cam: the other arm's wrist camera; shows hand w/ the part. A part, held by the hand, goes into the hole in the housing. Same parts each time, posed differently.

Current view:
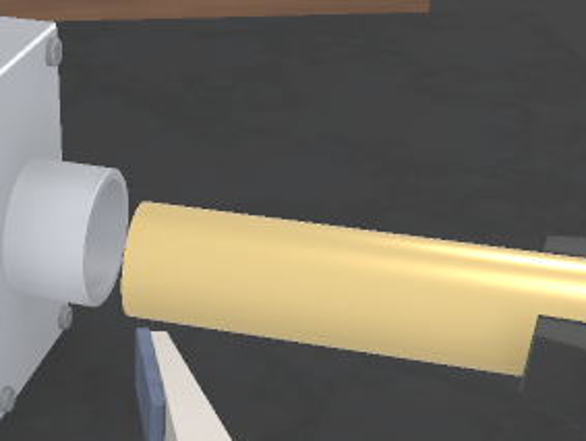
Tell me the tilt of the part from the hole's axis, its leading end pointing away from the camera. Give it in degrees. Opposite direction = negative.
-2.5
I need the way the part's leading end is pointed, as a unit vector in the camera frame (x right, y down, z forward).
[-0.96, -0.17, 0.22]

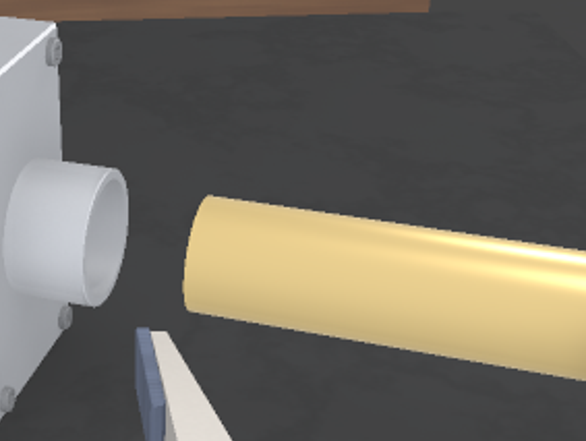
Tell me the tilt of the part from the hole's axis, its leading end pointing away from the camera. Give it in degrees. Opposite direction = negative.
0.0
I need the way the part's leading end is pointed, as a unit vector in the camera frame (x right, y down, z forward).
[-0.94, -0.20, 0.26]
